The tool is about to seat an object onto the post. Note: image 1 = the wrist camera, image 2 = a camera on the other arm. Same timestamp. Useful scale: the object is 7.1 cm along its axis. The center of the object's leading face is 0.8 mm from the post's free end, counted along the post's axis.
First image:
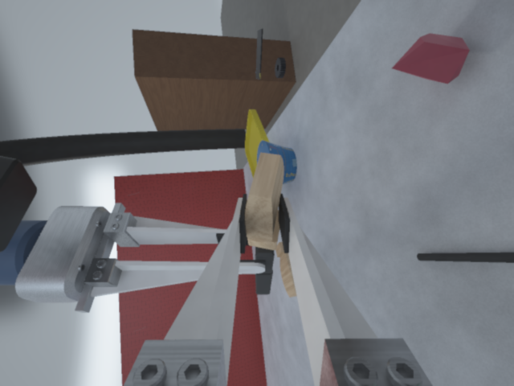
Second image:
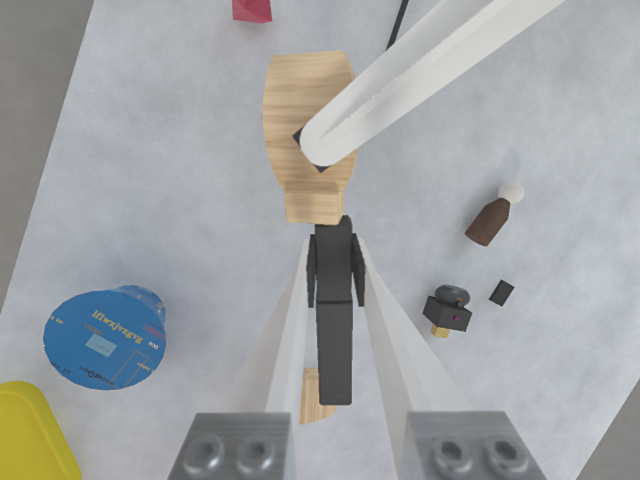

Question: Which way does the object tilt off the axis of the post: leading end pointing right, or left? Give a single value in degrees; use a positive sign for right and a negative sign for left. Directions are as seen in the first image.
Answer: 1
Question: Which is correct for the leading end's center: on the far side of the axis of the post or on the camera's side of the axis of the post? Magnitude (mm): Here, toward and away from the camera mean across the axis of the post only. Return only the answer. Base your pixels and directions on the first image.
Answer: far side, 8.5 mm
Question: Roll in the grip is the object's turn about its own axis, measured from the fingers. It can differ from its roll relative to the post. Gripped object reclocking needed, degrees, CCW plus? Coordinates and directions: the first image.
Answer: +12°
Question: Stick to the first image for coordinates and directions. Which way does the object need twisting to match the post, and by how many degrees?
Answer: Counterclockwise, 12°
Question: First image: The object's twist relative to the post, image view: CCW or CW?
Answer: CW
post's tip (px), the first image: x=264, y=243
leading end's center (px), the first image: x=265, y=232
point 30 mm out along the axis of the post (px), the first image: x=265, y=224
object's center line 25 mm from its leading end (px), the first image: x=265, y=216
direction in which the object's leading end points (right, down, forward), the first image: [0.03, 0.56, 0.83]
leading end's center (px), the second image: x=316, y=216
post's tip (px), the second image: x=333, y=218
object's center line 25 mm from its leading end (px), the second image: x=314, y=166
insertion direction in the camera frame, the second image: [0.03, 0.92, 0.38]
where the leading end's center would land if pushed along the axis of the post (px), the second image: x=316, y=218
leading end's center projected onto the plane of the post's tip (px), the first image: x=265, y=232
